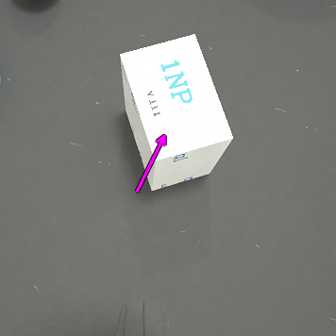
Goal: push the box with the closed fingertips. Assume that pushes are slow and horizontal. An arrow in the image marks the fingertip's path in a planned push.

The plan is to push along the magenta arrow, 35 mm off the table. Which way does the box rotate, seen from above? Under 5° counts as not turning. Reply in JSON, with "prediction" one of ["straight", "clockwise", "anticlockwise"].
{"prediction": "anticlockwise"}
